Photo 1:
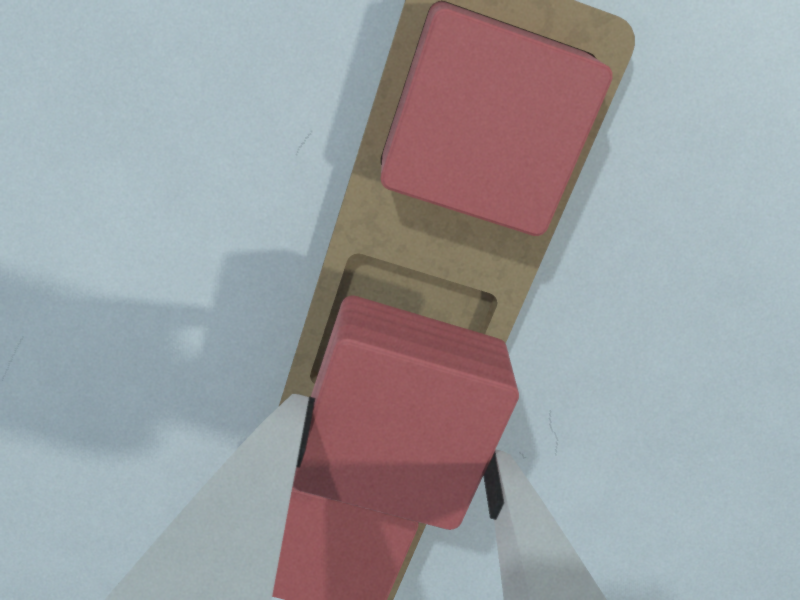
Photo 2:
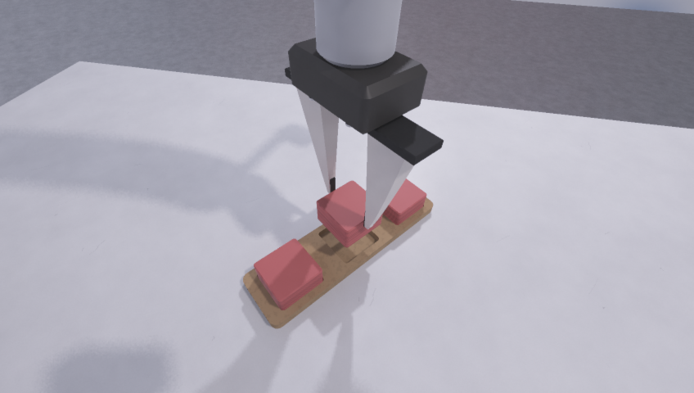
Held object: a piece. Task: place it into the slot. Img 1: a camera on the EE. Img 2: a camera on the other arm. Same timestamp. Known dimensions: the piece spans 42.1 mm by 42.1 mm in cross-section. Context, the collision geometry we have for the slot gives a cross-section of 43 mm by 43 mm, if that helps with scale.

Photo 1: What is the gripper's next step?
It's lined up and straight, so slide it straight in.
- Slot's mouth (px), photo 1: [401, 340]
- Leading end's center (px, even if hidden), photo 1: [401, 387]
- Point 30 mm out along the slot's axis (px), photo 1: [401, 397]
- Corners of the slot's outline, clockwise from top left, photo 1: [350, 250], [500, 296], [447, 422], [307, 382]
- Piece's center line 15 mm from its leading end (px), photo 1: [401, 420]
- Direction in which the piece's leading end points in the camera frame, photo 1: [0.00, -0.42, 0.91]
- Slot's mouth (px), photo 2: [348, 236]
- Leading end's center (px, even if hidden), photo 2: [349, 220]
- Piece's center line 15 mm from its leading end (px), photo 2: [349, 210]
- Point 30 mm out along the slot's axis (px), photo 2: [349, 217]
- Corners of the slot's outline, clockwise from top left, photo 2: [317, 233], [351, 211], [380, 238], [346, 264]
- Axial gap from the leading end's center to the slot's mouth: 24.6 mm
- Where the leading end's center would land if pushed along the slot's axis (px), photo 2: [348, 236]
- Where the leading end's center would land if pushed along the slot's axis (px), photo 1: [401, 341]
